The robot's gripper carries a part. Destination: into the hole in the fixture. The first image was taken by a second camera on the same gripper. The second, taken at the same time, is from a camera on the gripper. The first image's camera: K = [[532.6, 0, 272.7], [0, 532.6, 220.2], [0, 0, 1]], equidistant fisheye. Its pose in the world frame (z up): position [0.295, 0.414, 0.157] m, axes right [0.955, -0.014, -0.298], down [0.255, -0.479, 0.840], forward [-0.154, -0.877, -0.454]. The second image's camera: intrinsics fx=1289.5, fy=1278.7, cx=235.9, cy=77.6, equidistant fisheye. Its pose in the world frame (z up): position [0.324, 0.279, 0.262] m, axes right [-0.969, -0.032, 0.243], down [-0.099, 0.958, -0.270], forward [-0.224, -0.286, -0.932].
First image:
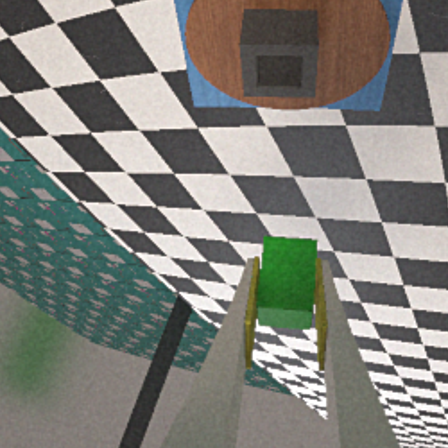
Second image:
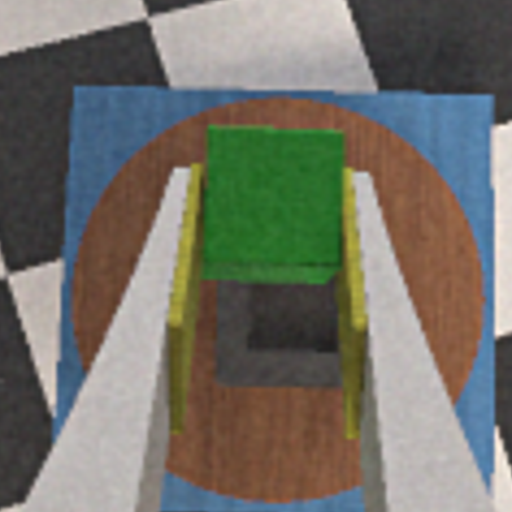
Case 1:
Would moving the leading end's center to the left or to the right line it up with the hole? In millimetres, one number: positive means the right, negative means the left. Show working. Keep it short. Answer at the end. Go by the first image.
Leading end at (290, 249), hole at (279, 72)
Gap along the axis ≈ 81.9 mm
Pushed straight in, it lands at (293, 78)
Its miss has a component of 14.7 px to the right
Scale that way ≈ 2.32 px/mm
Offset = 14.7 / 2.32 = 6.3 mm
So: -6.3

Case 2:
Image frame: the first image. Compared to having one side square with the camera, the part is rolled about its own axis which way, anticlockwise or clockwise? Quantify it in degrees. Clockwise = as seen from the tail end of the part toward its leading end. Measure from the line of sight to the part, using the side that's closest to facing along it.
1° anticlockwise

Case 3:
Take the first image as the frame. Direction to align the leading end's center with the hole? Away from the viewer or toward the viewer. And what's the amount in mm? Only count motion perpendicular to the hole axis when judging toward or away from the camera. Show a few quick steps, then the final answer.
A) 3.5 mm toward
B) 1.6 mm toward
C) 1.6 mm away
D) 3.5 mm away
Leading end at (290, 249), hole at (279, 72)
Gap along the axis ≈ 81.9 mm
Pushed straight in, it lands at (293, 78)
Its miss has a component of 5.6 px away from the viewer
Scale that way ≈ 1.6 px/mm
Offset = 5.6 / 1.6 = 3.5 mm
So: A

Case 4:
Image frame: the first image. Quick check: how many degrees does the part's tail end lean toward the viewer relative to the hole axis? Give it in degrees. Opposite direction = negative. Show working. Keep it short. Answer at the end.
If it were straight, the part would be seen about 64° from end-on
It's seen about 62° from end-on
Its tail end leans 64 - 62 = 2° toward the viewer, so its leading end points away from the viewer
So: 2
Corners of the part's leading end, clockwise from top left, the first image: (265, 235), (316, 239), (313, 262), (266, 258)
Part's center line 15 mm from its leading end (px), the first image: (287, 288)
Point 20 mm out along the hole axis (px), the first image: (277, 107)
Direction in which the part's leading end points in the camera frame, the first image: [0.09, -0.85, 0.52]
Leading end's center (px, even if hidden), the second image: (264, 221)
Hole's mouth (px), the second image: (293, 307)
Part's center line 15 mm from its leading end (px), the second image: (270, 207)
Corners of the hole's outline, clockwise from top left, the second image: (250, 262), (339, 264), (337, 351), (247, 349)
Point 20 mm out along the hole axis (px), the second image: (296, 295)
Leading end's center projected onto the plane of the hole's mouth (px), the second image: (264, 289)

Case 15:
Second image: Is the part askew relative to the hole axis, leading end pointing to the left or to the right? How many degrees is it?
3° left

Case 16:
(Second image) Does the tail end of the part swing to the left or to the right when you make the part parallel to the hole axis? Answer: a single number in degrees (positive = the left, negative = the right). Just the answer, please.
3
